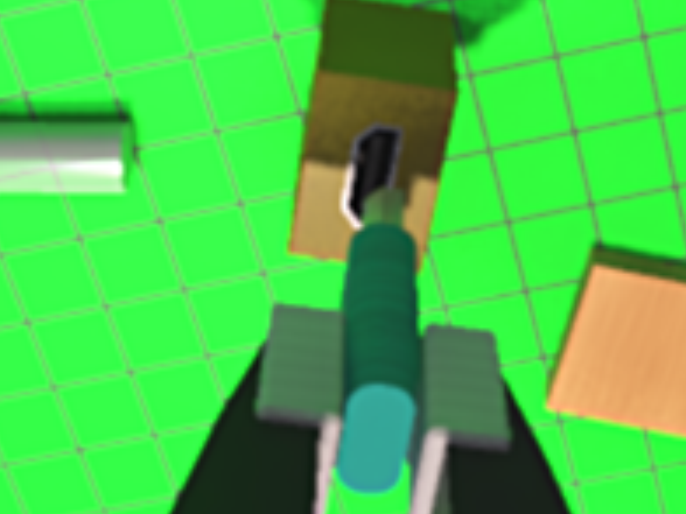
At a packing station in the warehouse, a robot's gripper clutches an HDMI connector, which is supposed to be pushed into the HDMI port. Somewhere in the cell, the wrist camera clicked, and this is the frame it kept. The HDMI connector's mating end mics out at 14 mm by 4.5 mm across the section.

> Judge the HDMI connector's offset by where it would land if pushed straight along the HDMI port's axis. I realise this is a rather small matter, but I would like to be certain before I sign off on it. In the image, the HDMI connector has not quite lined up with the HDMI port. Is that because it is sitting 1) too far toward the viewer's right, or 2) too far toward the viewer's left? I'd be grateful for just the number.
1
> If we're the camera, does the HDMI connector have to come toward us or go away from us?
toward us
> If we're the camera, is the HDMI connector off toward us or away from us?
away from us
